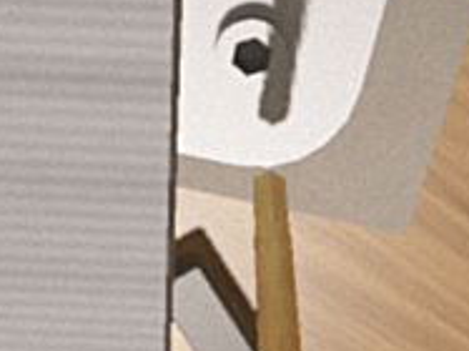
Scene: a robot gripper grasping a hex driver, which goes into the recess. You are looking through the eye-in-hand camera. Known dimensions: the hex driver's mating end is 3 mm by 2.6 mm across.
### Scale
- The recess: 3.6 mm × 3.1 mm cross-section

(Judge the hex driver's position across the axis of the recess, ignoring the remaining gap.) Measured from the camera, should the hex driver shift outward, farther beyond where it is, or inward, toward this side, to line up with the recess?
Inward
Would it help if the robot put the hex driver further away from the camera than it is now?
No
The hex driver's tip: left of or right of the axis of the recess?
right
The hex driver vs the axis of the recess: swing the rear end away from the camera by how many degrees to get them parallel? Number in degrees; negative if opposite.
-1
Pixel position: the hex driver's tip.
[268, 185]
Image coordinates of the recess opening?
[251, 56]
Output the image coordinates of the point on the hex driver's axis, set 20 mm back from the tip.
[276, 301]
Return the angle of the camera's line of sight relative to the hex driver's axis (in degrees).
25°
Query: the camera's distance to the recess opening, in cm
14.5 cm
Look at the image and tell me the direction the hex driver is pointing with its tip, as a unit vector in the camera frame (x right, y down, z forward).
[0.01, -0.58, 0.82]
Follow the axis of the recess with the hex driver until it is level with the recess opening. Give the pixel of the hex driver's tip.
[267, 164]
